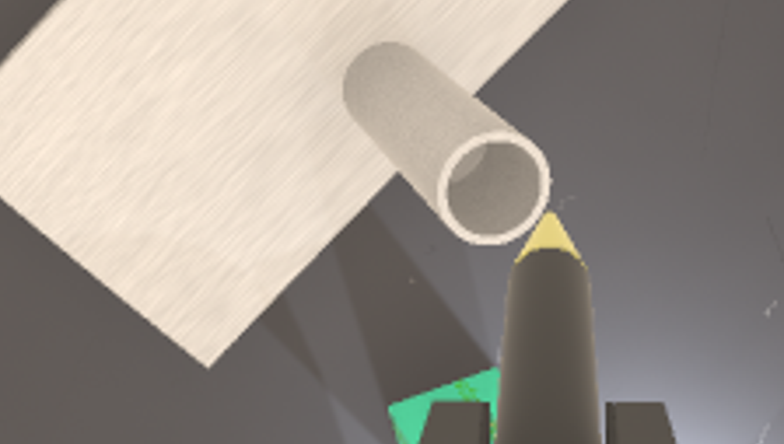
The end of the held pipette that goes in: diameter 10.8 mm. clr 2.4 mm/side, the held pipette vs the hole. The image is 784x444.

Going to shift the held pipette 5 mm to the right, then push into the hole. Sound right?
No. That move goes the wrong way. Tilt the held pipette's back end 21° to the right, pivoting on its tip. Move the held pipette 5 mm to the left. Then slide it straight in.
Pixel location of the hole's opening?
(494, 189)
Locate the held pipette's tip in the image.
(549, 219)
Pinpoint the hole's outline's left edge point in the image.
(446, 195)
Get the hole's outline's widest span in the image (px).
100 px
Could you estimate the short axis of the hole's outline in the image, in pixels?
89 px
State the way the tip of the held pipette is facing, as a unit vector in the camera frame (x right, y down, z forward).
[-0.02, -0.32, 0.95]
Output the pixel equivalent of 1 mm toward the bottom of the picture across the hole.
6.0
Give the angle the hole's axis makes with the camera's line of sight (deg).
26°
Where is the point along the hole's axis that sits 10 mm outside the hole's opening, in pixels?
(515, 209)
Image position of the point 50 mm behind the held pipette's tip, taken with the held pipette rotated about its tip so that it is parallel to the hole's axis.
(698, 353)
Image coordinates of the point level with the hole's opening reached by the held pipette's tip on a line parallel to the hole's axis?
(523, 194)
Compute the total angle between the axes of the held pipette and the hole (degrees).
21°
